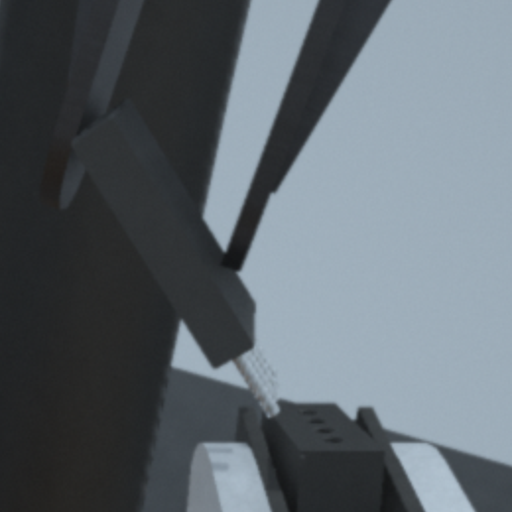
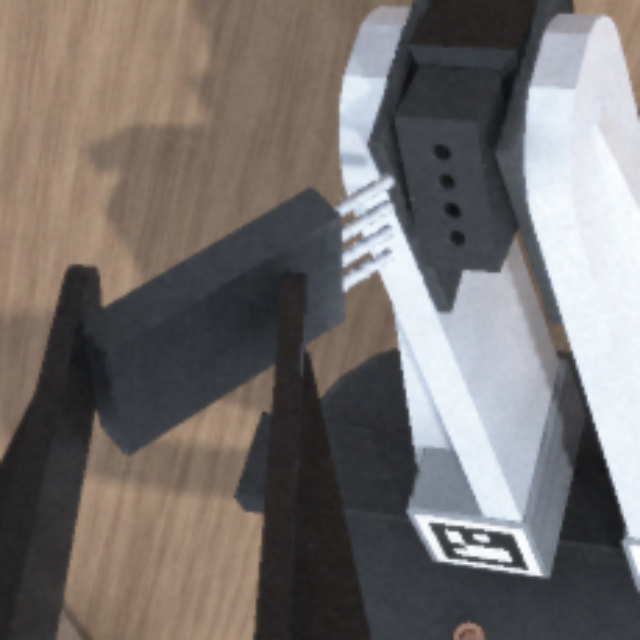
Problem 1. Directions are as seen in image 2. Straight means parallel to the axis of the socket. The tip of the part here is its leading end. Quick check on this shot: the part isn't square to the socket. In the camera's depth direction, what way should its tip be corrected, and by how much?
Away from the camera, 16°
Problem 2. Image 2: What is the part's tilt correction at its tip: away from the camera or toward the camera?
The tip needs 16° away from the camera.
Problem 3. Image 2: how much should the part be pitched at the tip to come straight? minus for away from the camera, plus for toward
-16°
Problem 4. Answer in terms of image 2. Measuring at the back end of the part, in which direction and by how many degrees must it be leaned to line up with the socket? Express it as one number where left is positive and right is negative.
-30°
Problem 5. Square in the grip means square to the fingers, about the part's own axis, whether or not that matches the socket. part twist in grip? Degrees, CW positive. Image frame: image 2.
-4°
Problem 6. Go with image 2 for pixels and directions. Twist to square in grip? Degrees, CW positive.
+4°
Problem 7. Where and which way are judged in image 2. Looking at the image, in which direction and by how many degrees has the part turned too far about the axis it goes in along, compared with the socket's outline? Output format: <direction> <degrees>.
clockwise 13
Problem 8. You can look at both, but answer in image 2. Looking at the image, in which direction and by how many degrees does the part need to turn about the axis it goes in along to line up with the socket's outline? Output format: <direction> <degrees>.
counterclockwise 13
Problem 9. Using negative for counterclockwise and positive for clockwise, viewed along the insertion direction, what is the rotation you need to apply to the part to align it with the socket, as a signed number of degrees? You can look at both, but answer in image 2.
-13°
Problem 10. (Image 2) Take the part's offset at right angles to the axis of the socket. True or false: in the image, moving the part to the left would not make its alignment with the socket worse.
False
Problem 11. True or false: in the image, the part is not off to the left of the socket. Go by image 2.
False
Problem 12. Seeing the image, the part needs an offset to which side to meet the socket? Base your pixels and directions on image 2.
The right
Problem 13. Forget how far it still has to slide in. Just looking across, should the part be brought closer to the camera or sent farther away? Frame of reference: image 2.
closer
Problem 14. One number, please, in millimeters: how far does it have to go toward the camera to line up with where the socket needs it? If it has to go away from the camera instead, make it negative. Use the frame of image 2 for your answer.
+3 mm
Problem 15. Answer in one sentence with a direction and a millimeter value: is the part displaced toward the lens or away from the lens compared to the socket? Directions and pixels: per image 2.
It is displaced 3 mm away from the lens.
